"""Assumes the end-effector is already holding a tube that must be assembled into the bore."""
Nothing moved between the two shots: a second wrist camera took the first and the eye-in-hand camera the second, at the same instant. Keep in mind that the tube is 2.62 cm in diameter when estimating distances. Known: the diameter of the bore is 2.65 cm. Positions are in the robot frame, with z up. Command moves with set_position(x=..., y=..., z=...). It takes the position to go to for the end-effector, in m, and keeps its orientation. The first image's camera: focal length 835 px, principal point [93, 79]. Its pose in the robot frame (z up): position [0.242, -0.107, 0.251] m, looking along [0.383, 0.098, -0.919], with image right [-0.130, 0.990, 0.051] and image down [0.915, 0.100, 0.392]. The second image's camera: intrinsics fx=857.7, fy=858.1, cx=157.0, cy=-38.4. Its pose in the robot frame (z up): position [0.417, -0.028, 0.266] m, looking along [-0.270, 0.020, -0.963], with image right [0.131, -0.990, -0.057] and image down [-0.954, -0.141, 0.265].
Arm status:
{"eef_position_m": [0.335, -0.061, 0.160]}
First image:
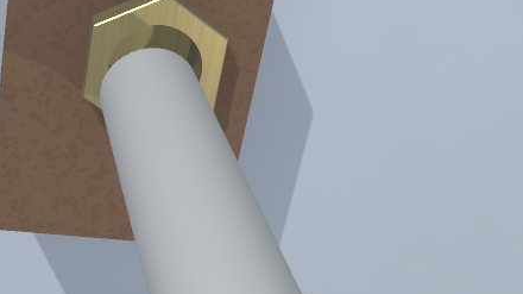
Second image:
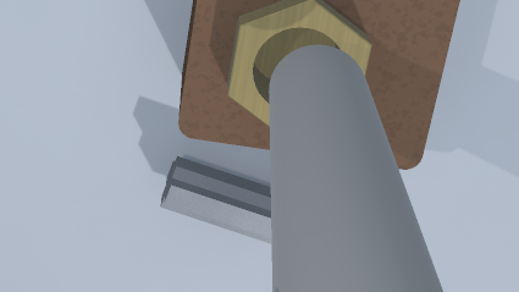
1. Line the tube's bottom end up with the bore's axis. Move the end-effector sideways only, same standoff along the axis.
set_position(x=0.334, y=-0.058, z=0.160)
